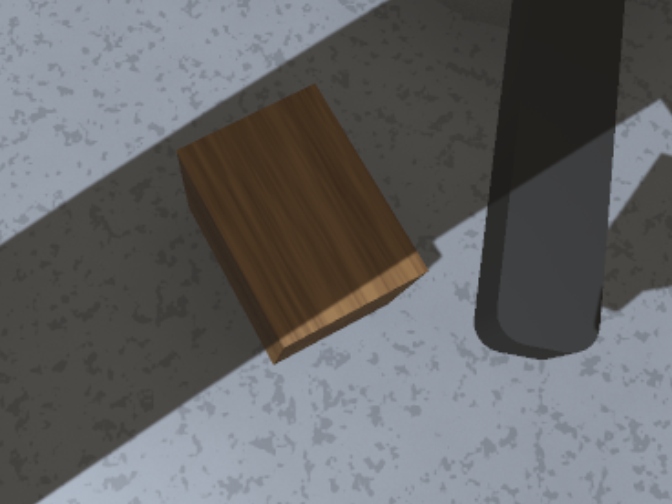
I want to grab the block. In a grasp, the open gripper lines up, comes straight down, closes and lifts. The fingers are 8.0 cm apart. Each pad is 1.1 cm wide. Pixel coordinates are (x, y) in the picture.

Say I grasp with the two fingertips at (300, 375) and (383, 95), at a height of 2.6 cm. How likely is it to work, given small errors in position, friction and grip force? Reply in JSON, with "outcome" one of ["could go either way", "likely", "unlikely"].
{"outcome": "could go either way"}
